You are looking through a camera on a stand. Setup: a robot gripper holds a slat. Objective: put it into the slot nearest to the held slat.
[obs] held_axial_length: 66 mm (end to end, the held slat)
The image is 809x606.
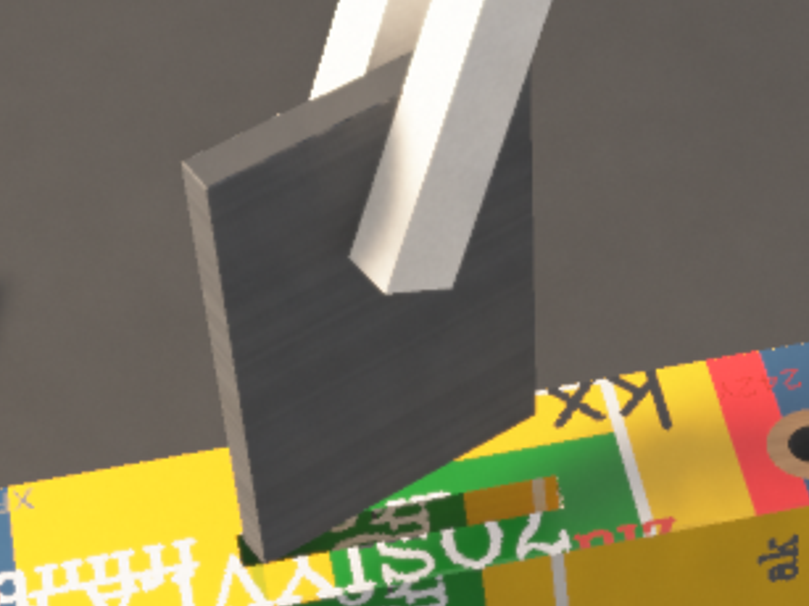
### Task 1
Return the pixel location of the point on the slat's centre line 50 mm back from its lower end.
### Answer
(368, 198)
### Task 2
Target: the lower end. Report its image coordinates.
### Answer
(393, 477)
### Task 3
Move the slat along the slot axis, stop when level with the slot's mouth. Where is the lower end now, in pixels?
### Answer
(400, 521)
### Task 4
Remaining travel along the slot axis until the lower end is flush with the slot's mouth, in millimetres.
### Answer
8 mm
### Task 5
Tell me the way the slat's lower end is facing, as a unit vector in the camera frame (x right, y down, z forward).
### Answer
[-0.06, 0.56, 0.83]
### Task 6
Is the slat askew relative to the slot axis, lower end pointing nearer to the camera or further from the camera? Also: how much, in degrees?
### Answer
Further, 5°
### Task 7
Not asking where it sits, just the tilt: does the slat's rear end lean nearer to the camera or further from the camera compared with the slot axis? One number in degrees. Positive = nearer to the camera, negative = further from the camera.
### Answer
+5
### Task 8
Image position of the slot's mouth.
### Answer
(400, 521)
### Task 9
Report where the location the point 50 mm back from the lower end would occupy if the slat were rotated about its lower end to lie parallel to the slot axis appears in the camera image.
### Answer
(343, 174)
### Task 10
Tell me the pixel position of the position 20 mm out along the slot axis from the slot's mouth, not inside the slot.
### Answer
(383, 413)
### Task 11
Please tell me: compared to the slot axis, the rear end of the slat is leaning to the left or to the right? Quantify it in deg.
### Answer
Right, 3°
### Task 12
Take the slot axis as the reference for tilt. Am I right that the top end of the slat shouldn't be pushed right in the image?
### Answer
Yes
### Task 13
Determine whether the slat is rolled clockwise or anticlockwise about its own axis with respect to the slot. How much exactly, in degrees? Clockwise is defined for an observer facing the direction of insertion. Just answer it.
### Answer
Anticlockwise, 24°
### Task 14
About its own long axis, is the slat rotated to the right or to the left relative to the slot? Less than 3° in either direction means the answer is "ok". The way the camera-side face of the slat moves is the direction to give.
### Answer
Right
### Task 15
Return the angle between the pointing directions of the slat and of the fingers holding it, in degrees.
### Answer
28°
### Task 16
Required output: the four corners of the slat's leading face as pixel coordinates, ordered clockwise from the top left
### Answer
(244, 540), (514, 391), (536, 415), (265, 566)
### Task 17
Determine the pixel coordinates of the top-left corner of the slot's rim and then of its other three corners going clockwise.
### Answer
(235, 534), (556, 475), (564, 507), (241, 568)
